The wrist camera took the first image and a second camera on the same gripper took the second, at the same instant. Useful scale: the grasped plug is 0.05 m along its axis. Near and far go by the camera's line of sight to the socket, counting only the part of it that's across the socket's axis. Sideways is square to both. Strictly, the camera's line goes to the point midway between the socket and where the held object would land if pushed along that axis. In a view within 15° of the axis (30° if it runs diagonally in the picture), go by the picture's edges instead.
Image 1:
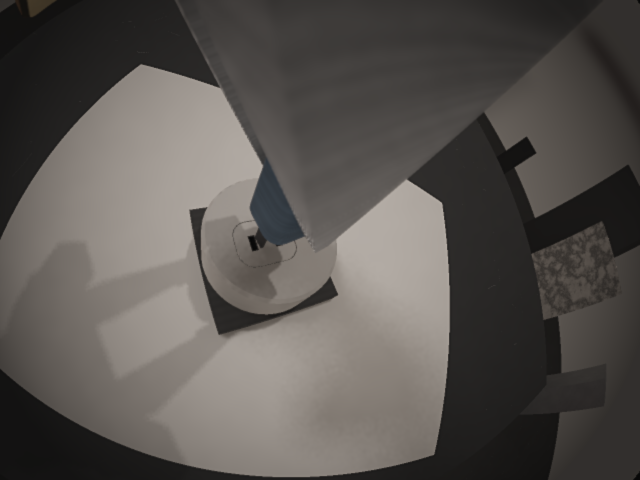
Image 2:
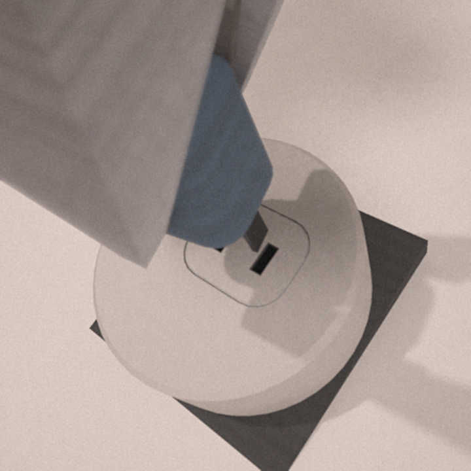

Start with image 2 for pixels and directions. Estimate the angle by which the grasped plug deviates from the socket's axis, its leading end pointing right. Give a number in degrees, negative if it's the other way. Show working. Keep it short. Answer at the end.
Leading end at [238, 234]
30 mm back along its center line: [192, 164]
If it were straight, that would be at [192, 164]
The difference has a component of 0.0 px left
At about 5.18 px/mm, that's 0.0 / 5.18 = 0.0 mm
Its back end leans asin(0.0 / 30) = 0° that way
=> 0
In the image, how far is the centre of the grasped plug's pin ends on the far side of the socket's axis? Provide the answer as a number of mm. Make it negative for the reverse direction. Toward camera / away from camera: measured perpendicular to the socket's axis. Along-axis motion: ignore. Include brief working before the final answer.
Image 2: leading end at [238, 234], socket at [244, 247]
Image 1: leading end at [270, 238], socket at [265, 240]
Let g be the gap along the axis, d the offset away from image 2's camera, and s the offset to the right in image 2
s ≈ 0.7 mm
In image 2 it looks 3.6 mm out along the axis: 0.51 g + 0.86 d = 3.6
In image 1 it looks 1.6 mm across the axis (right is positive): 0.95 d + 0.3 s = 1.6
Solving: g = 4.6 mm, d = 1.5 mm
=> 1.5
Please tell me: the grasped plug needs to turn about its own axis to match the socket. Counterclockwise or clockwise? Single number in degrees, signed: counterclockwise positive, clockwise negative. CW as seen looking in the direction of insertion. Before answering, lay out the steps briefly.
Across its leading end, its midline runs from [232, 245] to [243, 223]
Matched to the socket, that would run from [230, 244] to [245, 224]
So it's rolled about 10° counterclockwise
=> -10
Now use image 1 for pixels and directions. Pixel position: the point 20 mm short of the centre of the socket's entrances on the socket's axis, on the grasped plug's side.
[275, 219]
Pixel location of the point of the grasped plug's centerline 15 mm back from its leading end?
[278, 222]
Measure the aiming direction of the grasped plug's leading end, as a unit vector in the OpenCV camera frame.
[-0.40, 0.46, 0.79]
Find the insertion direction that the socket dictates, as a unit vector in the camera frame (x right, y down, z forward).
[-0.40, 0.46, 0.79]
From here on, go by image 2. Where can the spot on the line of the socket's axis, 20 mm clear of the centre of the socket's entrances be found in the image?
[217, 208]
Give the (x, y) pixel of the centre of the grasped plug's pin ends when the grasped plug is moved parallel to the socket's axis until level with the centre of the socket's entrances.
[243, 242]
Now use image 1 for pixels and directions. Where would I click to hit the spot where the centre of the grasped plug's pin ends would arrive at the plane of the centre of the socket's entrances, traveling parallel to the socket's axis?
[268, 242]
